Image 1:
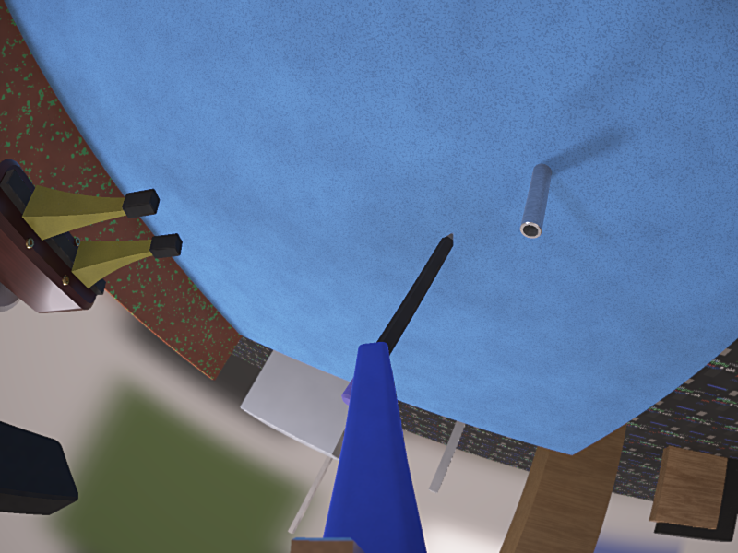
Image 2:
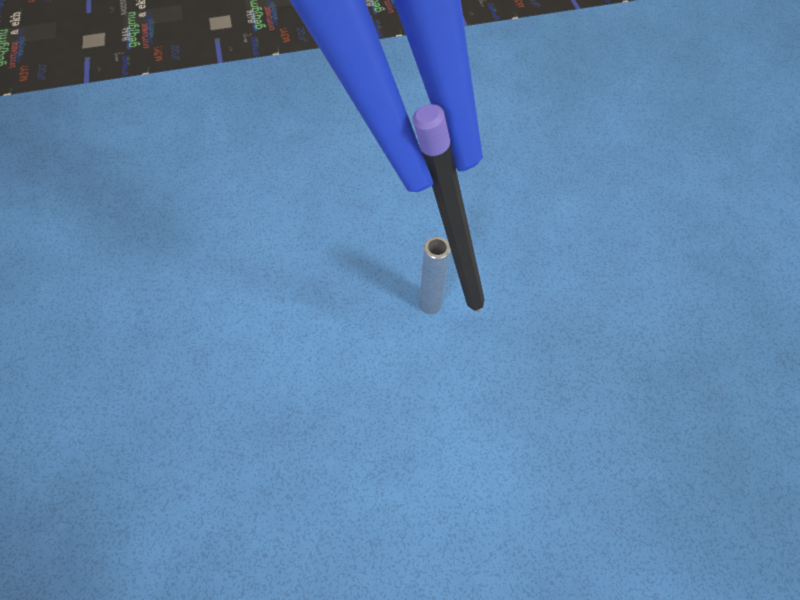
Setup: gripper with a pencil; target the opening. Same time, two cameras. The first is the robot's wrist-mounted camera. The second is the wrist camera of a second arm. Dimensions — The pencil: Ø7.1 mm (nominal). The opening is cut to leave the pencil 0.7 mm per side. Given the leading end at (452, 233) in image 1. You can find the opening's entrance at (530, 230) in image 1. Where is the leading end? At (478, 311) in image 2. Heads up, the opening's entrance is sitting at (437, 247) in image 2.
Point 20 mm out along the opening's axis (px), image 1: (523, 259)
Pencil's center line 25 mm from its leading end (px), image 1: (437, 259)
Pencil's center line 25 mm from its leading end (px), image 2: (471, 283)
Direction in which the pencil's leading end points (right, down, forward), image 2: [0.22, 0.41, 0.88]
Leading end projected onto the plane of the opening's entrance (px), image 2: (474, 323)
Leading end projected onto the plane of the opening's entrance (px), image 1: (458, 219)

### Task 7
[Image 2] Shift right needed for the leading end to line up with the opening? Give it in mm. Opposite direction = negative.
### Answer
-21.5

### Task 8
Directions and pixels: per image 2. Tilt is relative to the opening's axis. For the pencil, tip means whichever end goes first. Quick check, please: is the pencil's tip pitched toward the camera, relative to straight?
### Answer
No

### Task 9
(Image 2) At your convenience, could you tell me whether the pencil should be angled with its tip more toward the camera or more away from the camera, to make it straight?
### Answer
Toward

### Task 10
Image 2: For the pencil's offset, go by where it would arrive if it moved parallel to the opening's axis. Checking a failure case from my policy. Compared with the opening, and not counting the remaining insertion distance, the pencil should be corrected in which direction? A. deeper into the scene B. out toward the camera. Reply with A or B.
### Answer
A

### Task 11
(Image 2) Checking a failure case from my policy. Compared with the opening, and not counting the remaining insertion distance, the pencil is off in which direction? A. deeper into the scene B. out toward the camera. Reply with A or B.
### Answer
B
